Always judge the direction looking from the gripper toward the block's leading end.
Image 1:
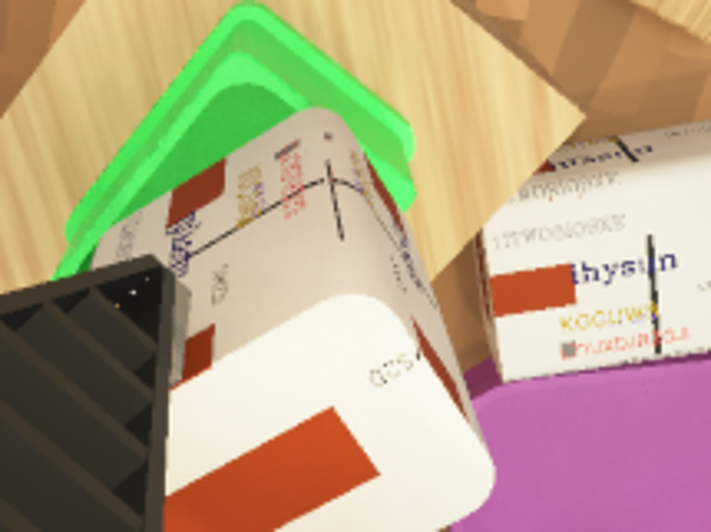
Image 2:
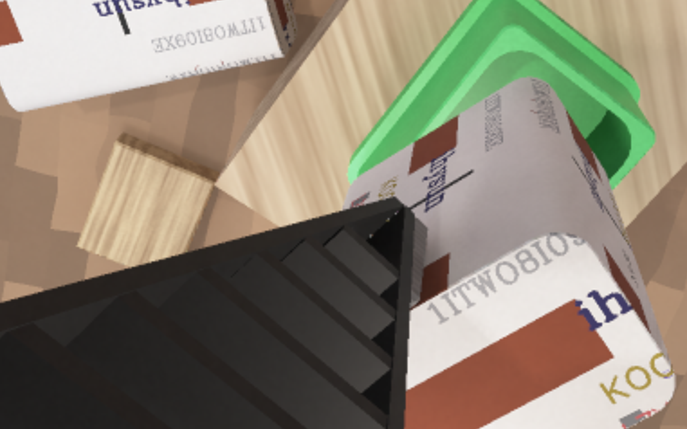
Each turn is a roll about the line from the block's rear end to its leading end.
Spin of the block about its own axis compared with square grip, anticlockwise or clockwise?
clockwise
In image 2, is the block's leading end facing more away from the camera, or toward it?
away
